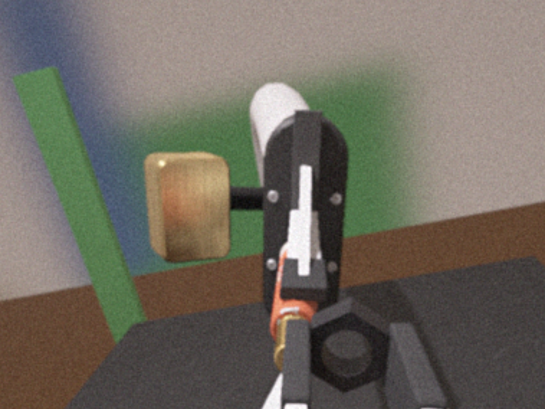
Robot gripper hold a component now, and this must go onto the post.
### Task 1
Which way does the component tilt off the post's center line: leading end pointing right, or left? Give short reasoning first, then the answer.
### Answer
Leading end at [348, 337]
10 mm back along its center line: [346, 357]
If it were straight, that would be at [351, 357]
The difference has a component of 5.0 px left
At about 5.01 px/mm, that's 5.0 / 5.01 = 1.0 mm
Its back end leans asin(1.0 / 10) = 6° that way, so its leading end points right
Answer: right
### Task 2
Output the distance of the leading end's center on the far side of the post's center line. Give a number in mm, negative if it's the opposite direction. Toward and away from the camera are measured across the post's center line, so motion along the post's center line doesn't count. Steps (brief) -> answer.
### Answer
Leading end at [348, 337], post at [292, 359]
Gap along the axis ≈ 20.9 mm
Pushed straight on, it lands at [342, 303]
Its miss has a component of 53.8 px closer to the camera
Scale that way ≈ 3.57 px/mm
Offset = 53.8 / 3.57 = 15.1 mm
Answer: -15.1
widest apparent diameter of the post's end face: 36 px
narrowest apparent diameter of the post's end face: 32 px
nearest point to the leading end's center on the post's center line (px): [290, 400]
